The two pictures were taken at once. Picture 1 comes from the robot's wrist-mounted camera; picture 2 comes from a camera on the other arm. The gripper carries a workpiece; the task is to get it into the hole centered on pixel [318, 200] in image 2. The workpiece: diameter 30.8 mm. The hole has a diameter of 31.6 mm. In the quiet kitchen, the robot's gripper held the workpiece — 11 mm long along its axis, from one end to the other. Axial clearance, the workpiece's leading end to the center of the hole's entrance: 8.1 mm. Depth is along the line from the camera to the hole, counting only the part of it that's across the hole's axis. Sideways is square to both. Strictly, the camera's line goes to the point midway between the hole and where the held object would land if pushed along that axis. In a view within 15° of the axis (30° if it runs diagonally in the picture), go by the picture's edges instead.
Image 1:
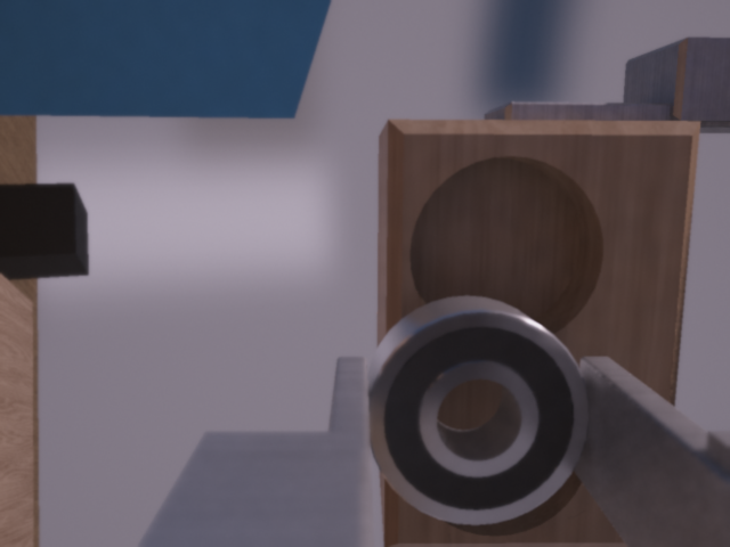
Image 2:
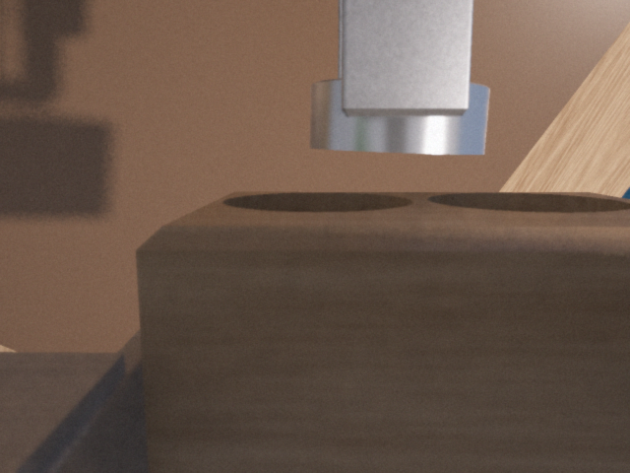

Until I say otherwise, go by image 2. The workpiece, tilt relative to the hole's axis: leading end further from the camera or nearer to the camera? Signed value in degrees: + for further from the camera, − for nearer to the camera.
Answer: 1
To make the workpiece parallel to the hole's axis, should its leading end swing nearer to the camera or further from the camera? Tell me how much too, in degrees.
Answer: 1° nearer
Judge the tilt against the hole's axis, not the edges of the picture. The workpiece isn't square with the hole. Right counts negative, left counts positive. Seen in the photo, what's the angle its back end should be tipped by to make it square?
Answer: 2°
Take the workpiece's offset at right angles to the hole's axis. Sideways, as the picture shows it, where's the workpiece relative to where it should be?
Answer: Too far right
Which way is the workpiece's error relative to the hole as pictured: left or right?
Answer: Right
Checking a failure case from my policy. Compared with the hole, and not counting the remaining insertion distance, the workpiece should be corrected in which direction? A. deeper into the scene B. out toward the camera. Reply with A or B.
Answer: B
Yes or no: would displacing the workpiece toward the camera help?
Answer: Yes
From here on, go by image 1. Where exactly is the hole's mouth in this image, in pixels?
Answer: (498,452)
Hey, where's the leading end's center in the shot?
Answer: (464,393)
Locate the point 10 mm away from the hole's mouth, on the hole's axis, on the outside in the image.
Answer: (513,481)
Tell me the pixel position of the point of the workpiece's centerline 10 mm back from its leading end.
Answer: (477,417)
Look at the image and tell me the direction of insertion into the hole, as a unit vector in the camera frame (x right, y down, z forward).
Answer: [-0.01, -0.16, 0.99]
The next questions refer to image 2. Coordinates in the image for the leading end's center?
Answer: (394,151)
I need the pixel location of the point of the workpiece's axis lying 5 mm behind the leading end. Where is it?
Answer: (396,122)
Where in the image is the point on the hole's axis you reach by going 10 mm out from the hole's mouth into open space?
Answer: (318,139)
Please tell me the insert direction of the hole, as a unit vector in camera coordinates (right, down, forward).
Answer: [0.00, 0.99, 0.16]
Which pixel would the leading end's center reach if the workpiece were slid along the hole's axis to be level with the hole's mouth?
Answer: (393,196)
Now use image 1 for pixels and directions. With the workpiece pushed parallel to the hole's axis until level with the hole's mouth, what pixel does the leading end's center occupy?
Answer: (456,376)
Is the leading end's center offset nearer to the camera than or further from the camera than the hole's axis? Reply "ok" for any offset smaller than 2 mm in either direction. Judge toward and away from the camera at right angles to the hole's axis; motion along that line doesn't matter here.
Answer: nearer
